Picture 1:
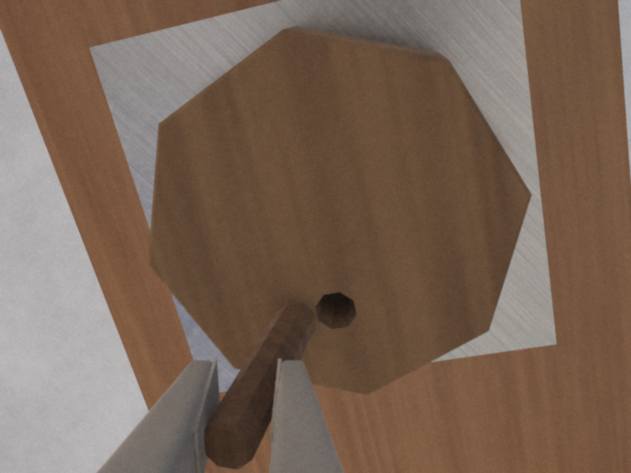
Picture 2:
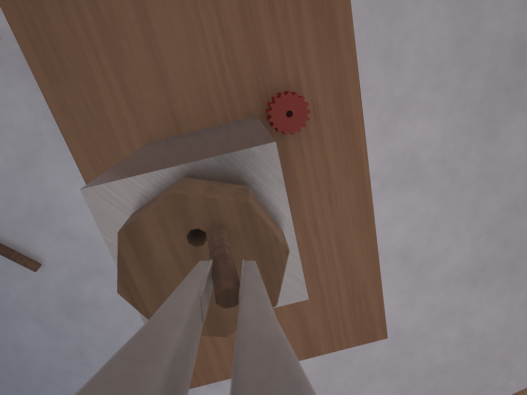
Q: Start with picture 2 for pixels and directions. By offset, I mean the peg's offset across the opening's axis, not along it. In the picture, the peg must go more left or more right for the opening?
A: More left
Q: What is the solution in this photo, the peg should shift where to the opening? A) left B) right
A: A
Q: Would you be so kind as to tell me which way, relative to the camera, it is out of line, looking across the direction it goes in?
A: Toward the camera
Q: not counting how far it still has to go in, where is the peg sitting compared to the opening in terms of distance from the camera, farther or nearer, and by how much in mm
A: nearer, 3.9 mm
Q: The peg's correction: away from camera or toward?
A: Away from the camera.
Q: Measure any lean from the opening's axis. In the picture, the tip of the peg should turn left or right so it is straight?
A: right
